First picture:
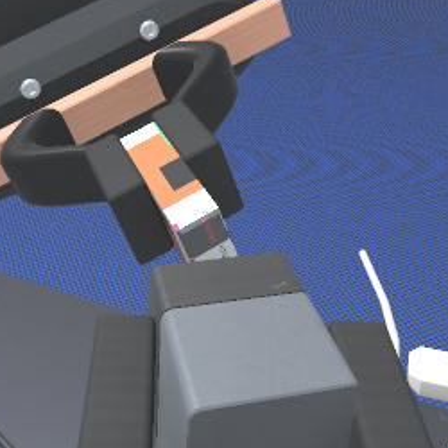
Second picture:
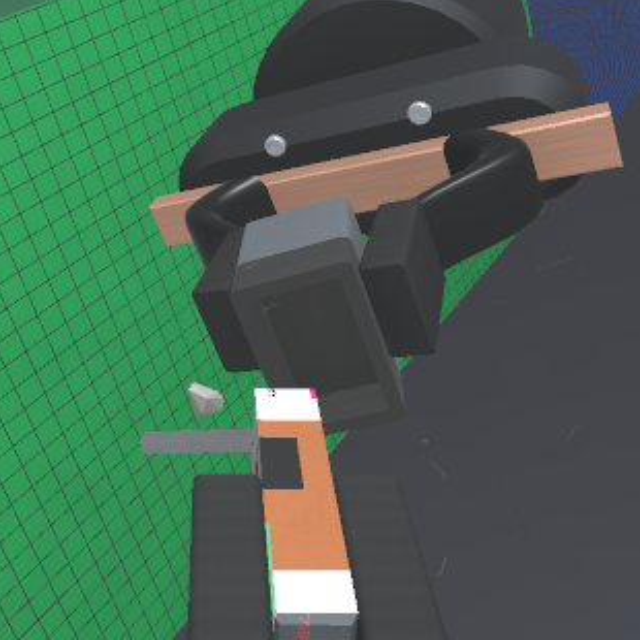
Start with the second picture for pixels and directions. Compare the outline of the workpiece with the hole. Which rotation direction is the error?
Clockwise
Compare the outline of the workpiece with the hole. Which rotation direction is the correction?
Counterclockwise
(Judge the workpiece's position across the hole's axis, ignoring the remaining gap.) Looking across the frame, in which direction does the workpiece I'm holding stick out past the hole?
To the left.
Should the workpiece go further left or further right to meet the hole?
right
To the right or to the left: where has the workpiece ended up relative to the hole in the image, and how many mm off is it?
To the left, 5.1 mm
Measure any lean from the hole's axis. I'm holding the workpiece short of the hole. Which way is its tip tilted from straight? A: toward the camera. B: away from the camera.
B
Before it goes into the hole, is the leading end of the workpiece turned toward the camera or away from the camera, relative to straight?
away
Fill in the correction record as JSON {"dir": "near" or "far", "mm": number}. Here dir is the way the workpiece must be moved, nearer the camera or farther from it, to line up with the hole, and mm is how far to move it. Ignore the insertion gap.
{"dir": "near", "mm": 1.5}
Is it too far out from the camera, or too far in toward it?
Too far out from the camera, 1.5 mm.
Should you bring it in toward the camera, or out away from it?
In toward the camera
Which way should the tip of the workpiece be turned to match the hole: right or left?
Right
